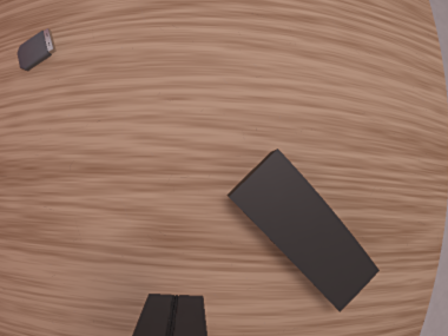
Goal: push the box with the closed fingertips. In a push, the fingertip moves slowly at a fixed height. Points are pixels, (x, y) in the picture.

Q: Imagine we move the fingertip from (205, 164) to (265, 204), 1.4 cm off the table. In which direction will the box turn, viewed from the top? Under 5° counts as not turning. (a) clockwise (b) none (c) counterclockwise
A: b

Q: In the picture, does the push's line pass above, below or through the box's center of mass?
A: Through it

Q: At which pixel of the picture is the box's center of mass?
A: (309, 235)

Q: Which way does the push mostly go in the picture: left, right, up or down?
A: right
